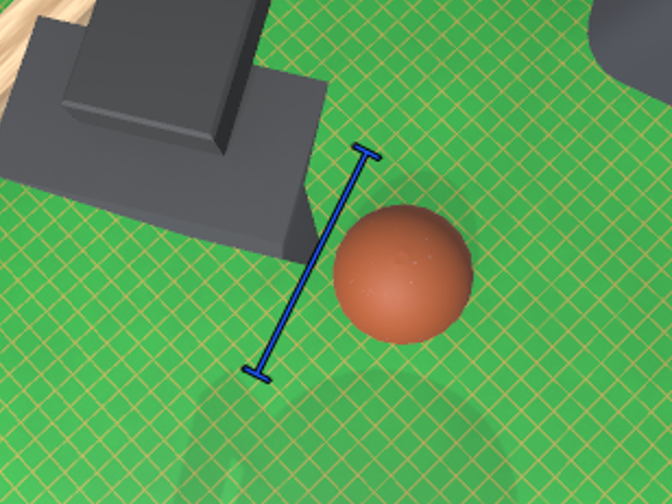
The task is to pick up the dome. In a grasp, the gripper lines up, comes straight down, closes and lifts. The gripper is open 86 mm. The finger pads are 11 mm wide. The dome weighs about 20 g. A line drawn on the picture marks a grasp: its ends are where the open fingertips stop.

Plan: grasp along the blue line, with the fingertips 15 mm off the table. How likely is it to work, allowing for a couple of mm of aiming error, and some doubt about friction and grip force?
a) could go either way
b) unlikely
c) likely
b
